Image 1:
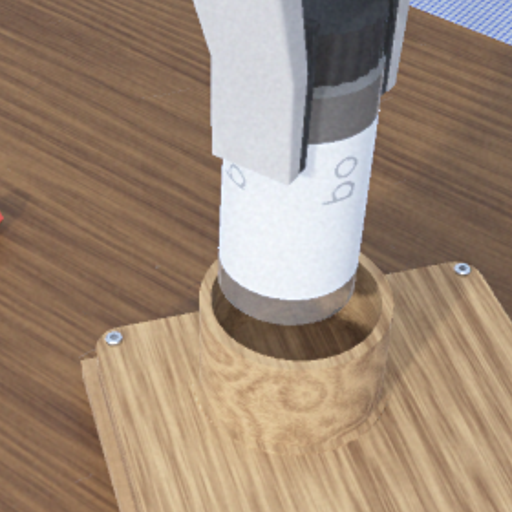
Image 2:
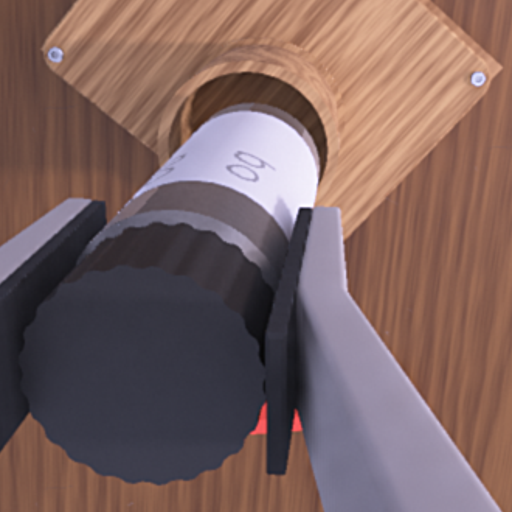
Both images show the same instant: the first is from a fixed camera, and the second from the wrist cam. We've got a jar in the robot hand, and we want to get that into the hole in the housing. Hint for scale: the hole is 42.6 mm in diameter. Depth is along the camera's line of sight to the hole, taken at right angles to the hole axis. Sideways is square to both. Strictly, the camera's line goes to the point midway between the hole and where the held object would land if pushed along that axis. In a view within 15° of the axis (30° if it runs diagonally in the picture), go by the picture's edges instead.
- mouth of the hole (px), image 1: (296, 297)
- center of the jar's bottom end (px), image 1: (285, 283)
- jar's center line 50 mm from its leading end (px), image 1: (301, 113)
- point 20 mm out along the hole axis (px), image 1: (300, 238)
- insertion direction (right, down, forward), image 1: [0.00, 0.73, 0.69]
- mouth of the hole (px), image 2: (248, 149)
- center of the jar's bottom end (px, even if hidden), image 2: (255, 164)
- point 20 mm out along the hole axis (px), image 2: (235, 177)
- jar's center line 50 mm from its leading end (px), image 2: (203, 262)
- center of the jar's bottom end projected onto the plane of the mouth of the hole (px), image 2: (258, 156)
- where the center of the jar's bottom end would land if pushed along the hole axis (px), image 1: (284, 301)
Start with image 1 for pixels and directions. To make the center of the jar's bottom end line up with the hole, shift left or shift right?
right
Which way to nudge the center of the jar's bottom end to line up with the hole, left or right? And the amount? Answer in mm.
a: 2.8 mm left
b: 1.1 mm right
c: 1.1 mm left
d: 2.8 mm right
d
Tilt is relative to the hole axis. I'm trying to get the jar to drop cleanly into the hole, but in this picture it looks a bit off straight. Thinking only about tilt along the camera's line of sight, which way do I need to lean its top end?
Toward the camera
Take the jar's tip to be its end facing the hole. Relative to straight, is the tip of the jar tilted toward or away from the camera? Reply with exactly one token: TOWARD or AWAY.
TOWARD
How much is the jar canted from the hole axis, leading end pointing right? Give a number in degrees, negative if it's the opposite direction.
-1.3
